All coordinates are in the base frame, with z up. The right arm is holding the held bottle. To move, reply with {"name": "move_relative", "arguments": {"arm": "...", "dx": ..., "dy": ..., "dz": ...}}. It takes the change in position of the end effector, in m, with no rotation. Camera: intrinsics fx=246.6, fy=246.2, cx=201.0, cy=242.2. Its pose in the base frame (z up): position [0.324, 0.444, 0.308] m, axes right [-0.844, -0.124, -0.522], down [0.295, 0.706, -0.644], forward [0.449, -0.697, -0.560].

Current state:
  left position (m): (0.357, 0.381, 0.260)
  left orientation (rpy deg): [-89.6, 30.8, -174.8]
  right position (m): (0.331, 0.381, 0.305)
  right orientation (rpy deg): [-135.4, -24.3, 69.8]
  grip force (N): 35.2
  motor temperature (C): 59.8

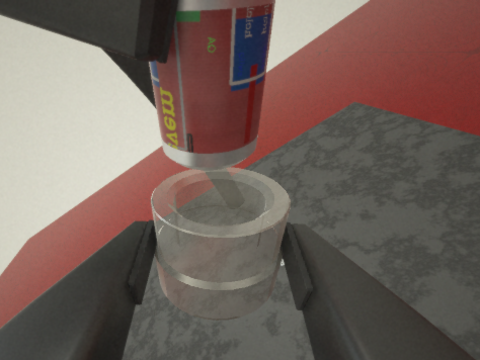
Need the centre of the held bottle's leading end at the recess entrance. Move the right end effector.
{"name": "move_relative", "arguments": {"arm": "right", "dx": 0.004, "dy": 0.002, "dz": -0.013}}
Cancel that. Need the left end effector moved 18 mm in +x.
{"name": "move_relative", "arguments": {"arm": "left", "dx": 0.018, "dy": 0.000, "dz": 0.000}}
